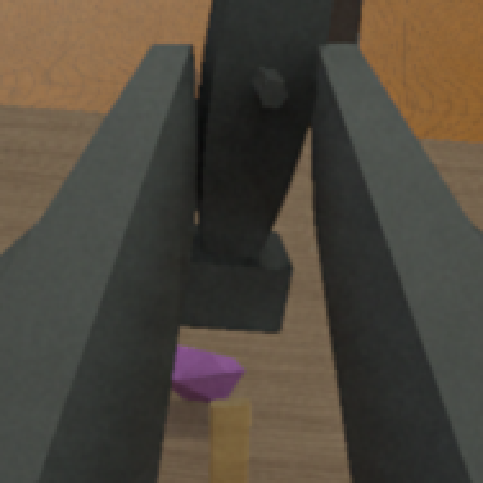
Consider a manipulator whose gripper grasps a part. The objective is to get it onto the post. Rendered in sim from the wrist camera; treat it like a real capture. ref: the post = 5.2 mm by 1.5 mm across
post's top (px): x=230, y=402
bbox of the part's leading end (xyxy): [153, 283, 282, 335]
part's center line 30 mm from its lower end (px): x=256, y=79
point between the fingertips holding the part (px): x=254, y=117
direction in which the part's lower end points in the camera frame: [-0.17, 0.94, 0.30]
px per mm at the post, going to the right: 7.9
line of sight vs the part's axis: 62°
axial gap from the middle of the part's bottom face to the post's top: 11.9 mm
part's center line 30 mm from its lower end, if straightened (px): x=221, y=81
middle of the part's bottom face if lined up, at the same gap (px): x=232, y=321
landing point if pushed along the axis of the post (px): x=214, y=388

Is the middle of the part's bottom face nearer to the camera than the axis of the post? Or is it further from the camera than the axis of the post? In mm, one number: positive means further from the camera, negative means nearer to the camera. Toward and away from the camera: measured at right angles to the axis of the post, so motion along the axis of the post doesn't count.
2.8

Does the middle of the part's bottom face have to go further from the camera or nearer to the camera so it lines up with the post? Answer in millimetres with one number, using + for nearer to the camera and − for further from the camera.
2.8

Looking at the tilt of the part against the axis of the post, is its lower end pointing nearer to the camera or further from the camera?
nearer

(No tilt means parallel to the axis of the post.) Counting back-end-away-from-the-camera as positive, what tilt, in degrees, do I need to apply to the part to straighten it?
-4 degrees

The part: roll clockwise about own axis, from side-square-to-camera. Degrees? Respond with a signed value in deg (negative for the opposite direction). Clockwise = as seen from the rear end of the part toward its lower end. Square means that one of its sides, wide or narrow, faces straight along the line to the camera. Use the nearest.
-12

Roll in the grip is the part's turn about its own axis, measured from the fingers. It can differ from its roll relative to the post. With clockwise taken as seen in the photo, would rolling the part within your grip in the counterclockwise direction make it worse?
Yes

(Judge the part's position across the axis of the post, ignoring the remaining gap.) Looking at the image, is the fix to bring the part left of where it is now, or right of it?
The fix is to bring it right.

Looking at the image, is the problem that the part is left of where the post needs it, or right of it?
It's left of it.
